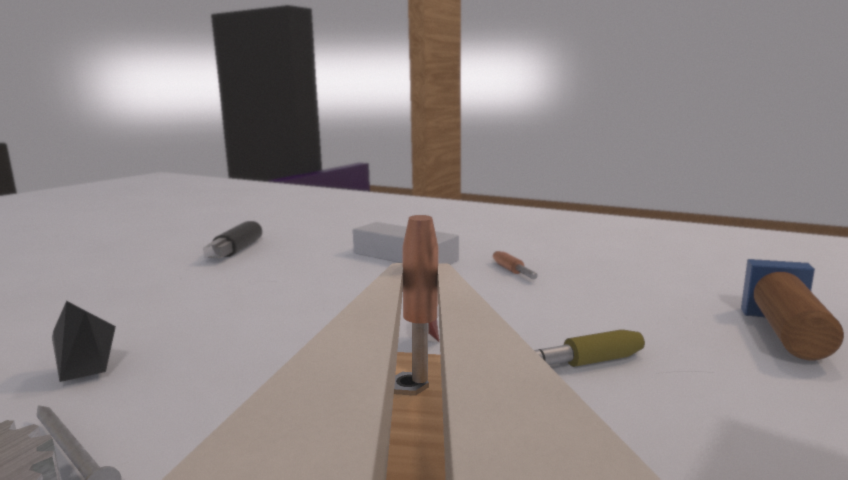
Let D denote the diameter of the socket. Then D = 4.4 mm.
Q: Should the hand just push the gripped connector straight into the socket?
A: No. Move the gripped connector 3 mm left and 1 mm to the far side. Then slide it straight in.
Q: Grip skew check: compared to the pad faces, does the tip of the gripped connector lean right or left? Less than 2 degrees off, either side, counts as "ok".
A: ok
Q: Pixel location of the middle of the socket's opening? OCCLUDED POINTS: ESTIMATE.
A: (408, 380)
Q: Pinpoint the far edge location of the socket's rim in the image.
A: (408, 376)
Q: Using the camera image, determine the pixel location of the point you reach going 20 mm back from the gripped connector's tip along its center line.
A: (420, 308)
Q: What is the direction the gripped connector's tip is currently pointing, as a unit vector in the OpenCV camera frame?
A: [0.00, 0.96, 0.29]
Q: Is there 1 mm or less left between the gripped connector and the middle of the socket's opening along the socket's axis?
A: yes
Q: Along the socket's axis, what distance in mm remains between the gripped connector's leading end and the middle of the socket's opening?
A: 0 mm
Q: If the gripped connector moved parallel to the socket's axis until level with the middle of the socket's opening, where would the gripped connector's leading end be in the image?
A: (420, 381)
